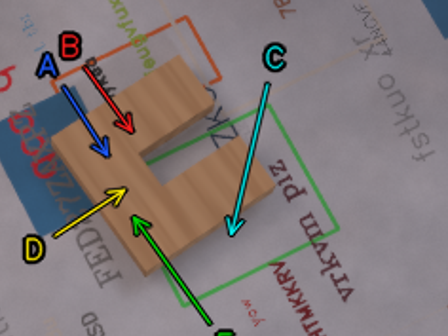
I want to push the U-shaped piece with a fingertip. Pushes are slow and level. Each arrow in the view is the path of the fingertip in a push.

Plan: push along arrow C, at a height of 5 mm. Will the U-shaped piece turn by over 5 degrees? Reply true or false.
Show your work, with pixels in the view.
The push goes from (267, 84) to (231, 234).
In the view, it goes mostly down.
The center of mass is at (157, 167).
The push's line passes right of the center of mass.
Pushing down, right of the center of mass, turns it clockwise.
Answer: true
